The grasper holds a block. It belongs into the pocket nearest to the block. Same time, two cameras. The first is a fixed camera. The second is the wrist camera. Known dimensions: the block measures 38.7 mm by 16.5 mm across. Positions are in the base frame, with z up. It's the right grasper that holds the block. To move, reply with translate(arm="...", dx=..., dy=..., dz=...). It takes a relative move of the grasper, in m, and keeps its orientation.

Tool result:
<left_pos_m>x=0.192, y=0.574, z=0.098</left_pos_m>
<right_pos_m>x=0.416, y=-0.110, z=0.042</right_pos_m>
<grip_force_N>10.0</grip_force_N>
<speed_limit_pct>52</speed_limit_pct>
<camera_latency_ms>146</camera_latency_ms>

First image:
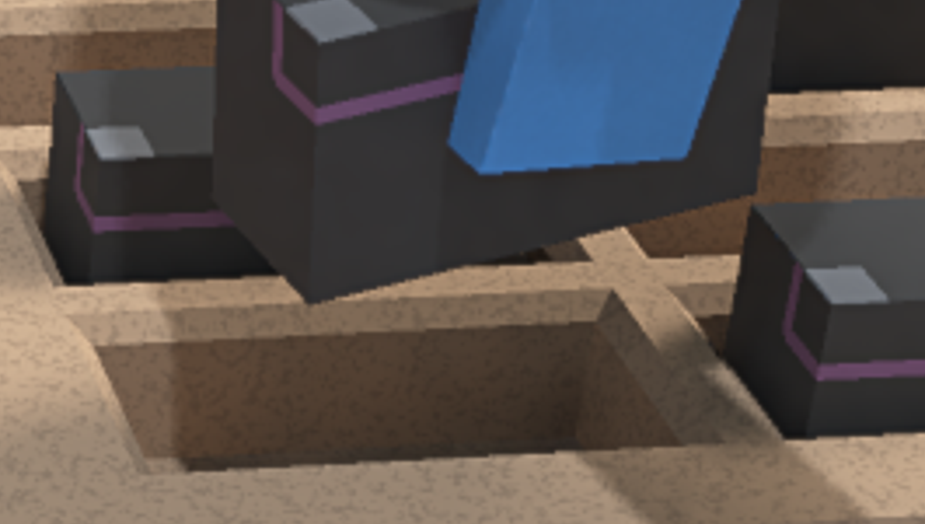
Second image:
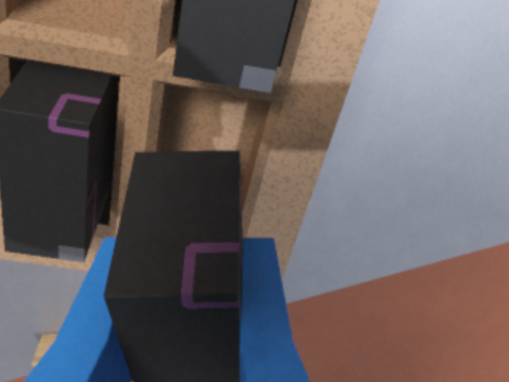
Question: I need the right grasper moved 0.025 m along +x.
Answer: translate(arm="right", dx=0.025, dy=0.000, dz=0.000)
